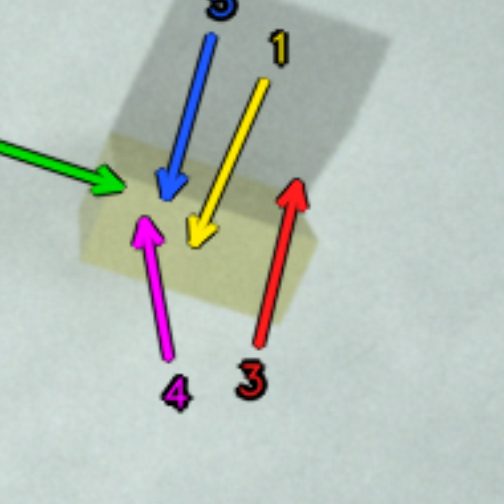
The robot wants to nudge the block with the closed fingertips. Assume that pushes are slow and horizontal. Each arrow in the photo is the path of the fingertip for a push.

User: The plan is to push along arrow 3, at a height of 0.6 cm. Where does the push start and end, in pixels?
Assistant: From (258, 344) to (297, 184)

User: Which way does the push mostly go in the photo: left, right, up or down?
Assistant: up

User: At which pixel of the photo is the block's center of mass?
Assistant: (191, 225)

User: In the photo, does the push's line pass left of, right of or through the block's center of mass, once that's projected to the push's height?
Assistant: Right of it

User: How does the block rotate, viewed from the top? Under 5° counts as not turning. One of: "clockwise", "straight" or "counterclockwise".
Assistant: counterclockwise
